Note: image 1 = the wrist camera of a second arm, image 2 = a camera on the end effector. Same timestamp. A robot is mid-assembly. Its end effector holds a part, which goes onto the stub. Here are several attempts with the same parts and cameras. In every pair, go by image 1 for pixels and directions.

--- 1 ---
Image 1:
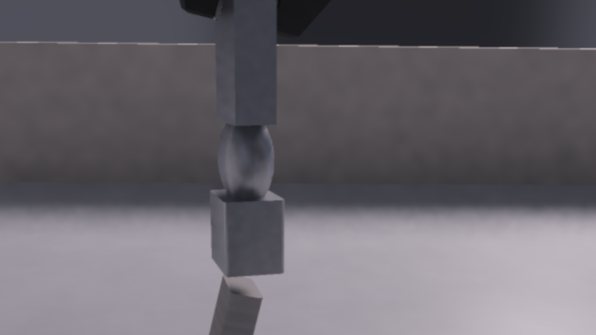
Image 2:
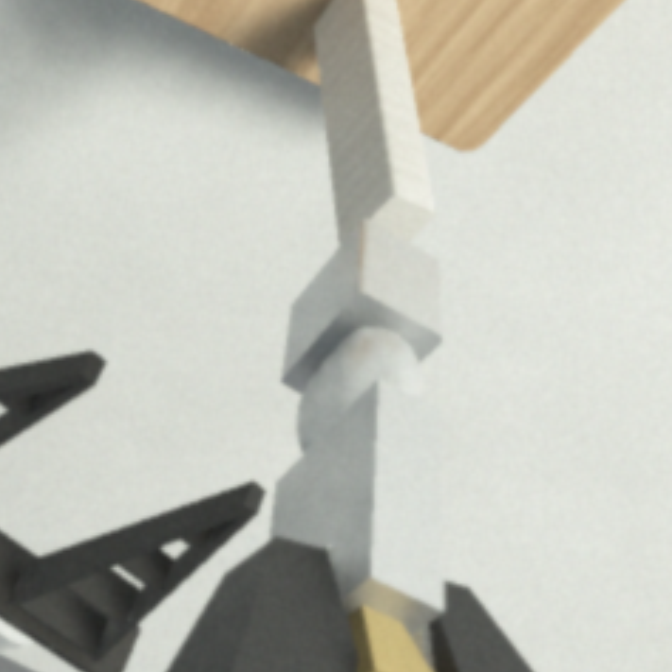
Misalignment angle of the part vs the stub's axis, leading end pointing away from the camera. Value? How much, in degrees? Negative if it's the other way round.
-1
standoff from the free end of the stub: 7 mm

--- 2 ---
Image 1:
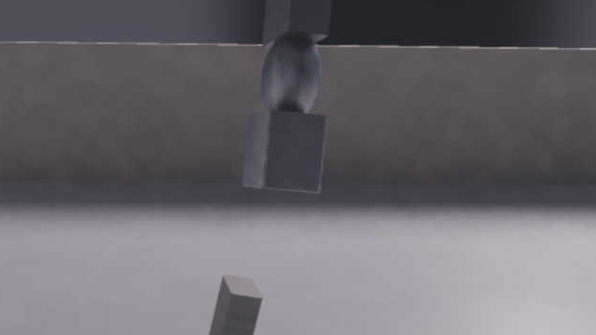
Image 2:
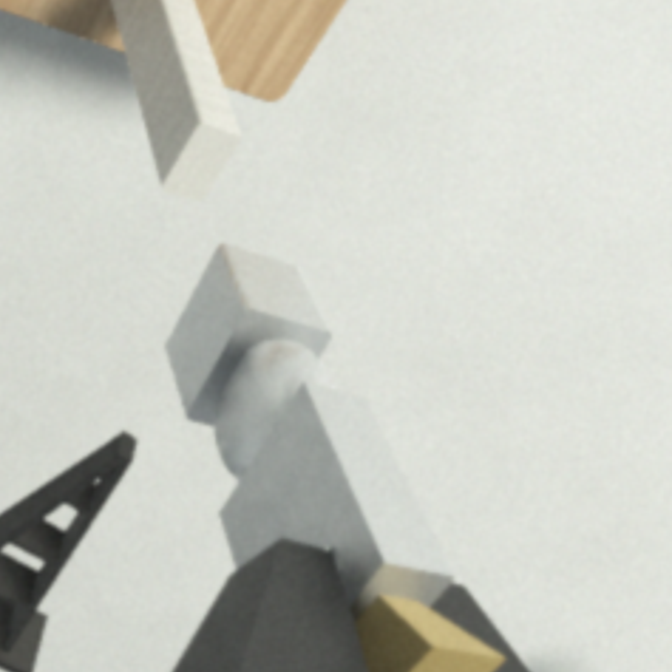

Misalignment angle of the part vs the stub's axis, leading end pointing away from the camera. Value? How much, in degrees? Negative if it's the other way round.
-9
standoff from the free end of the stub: 29 mm
